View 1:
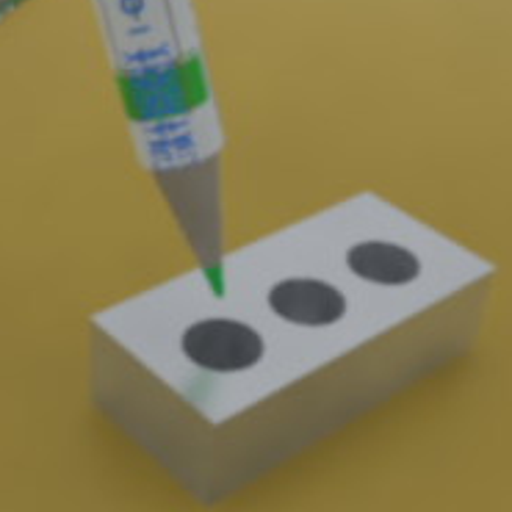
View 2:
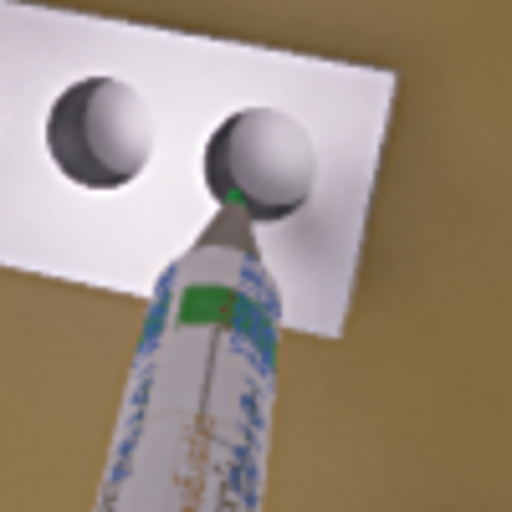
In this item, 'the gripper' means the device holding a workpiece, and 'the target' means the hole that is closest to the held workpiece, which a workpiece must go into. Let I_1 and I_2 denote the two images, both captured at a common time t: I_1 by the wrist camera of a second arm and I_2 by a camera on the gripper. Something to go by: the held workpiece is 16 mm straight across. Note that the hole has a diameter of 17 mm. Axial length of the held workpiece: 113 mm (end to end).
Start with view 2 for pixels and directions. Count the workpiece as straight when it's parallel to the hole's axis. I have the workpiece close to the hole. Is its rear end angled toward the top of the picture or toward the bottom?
Bottom
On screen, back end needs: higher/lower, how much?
Higher, 19°
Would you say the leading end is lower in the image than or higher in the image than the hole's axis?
lower
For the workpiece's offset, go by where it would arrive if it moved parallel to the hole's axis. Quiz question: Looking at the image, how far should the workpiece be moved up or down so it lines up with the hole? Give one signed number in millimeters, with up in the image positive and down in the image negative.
+3.1 mm
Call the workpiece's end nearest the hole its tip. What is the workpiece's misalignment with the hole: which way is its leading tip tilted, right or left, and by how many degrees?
Left, 4 degrees
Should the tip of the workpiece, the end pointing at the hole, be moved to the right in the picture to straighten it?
Yes
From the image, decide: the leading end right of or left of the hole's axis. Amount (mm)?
left, 1.8 mm
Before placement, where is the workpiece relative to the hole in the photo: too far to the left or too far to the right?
It's too far to the left.
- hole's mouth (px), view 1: x=222, y=344
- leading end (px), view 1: x=219, y=296
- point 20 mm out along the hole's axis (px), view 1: x=231, y=264
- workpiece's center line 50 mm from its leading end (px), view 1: x=155, y=53
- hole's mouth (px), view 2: x=259, y=165
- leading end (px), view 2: x=236, y=193
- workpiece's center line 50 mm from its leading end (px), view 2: x=201, y=388
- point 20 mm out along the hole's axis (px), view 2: x=237, y=179
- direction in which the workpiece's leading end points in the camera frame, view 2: [0.13, -0.50, 0.86]
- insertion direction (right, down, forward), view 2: [0.21, -0.18, 0.96]
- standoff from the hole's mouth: 9.6 mm
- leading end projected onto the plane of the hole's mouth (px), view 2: x=246, y=186
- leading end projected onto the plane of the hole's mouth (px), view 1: x=216, y=333
